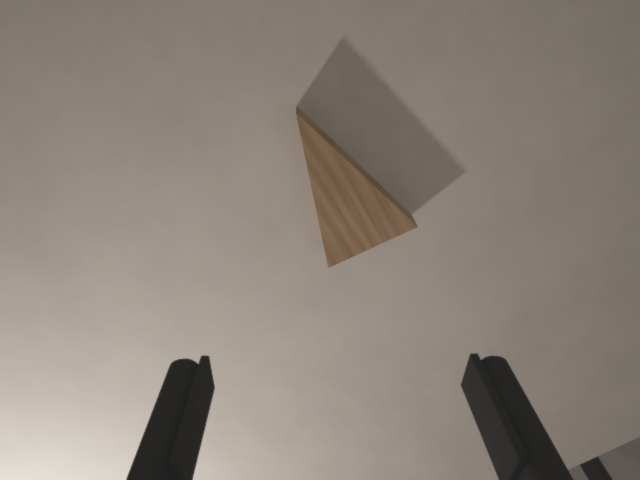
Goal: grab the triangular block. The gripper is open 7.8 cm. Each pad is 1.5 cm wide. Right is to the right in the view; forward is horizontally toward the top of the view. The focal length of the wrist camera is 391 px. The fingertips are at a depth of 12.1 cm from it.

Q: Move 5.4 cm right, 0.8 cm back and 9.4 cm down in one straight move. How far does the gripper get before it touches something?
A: All the way

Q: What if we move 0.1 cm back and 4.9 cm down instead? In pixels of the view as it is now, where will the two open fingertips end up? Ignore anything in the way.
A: (237, 277) and (423, 276)

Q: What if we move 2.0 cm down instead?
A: (224, 325) and (445, 324)

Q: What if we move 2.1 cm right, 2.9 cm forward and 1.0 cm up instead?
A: (272, 322) and (581, 320)

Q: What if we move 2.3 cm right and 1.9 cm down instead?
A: (290, 327) and (510, 325)
